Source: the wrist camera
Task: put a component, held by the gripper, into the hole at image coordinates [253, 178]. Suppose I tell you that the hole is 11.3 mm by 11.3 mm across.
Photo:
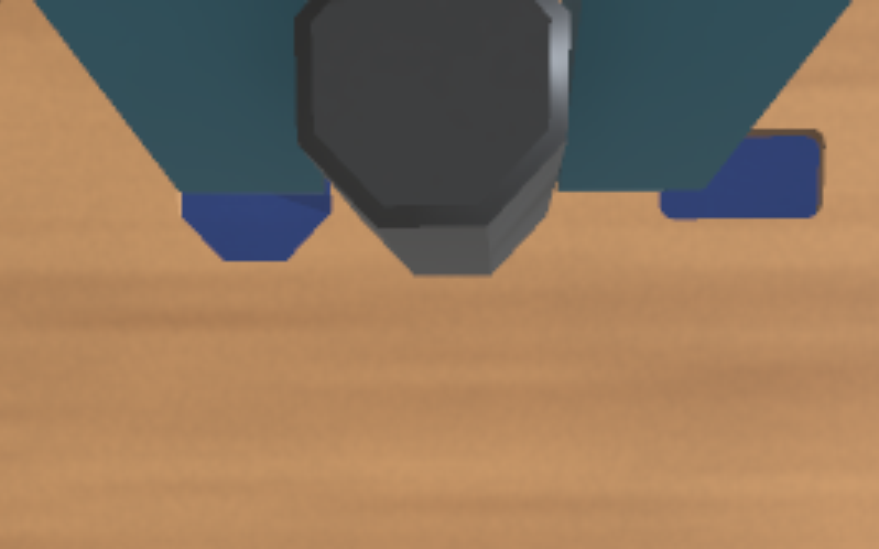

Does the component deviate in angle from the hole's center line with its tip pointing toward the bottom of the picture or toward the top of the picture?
Up

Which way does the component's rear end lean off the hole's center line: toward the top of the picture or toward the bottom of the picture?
Down

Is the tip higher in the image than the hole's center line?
No

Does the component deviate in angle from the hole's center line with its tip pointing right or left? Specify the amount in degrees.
2° right

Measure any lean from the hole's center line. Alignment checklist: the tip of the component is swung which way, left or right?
right

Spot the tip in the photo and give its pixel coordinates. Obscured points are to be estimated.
[453, 176]

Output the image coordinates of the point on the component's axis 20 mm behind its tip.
[441, 123]

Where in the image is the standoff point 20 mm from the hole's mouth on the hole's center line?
[220, 105]

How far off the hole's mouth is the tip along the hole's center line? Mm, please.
Hard to tell from nearly end-on: roughly 29 to 44 mm. A look from the side would settle it.

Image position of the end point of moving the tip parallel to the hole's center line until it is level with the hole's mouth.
[450, 298]

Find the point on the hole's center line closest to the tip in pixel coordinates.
[175, 5]

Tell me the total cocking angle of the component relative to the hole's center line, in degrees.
7
